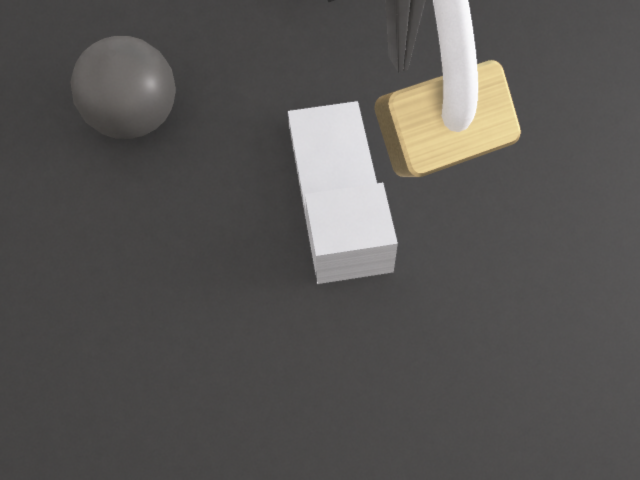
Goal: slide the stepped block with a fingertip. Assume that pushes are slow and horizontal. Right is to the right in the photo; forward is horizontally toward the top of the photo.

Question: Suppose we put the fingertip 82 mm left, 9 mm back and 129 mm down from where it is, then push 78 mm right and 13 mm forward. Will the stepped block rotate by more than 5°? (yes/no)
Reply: yes
